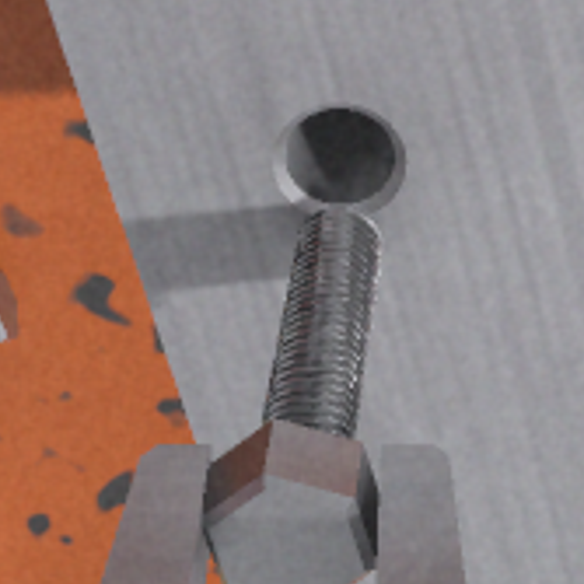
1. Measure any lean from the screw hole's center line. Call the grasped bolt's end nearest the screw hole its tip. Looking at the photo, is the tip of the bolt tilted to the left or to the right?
To the right.
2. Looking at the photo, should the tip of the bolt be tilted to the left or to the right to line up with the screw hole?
To the left.
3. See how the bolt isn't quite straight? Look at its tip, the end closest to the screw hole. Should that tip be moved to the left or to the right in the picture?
Left
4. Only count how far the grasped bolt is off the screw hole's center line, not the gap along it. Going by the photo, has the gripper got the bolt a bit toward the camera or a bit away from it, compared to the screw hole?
A bit away from the camera, 4.8 mm.
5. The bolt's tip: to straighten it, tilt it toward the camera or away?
Away, by 5°.
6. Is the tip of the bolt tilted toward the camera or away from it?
toward
